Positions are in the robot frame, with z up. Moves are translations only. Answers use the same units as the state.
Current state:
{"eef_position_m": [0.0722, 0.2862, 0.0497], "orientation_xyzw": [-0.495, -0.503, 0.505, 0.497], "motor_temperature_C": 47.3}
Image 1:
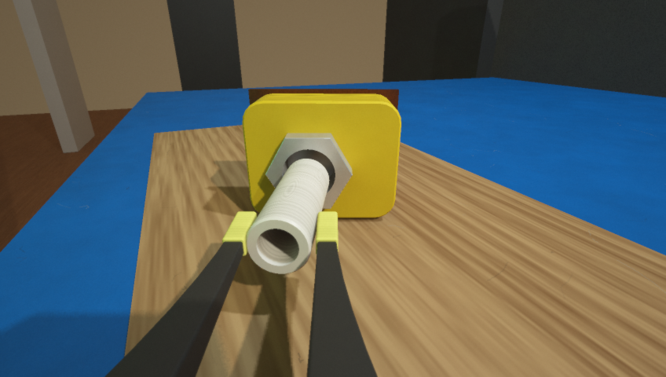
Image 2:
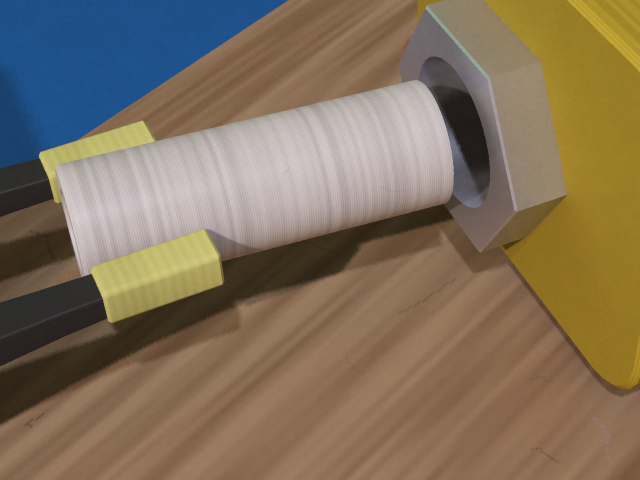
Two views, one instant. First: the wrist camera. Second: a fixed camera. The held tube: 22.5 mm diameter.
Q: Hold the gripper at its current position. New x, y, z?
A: [0.0722, 0.2862, 0.0497]
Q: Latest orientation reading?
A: [-0.495, -0.503, 0.505, 0.497]
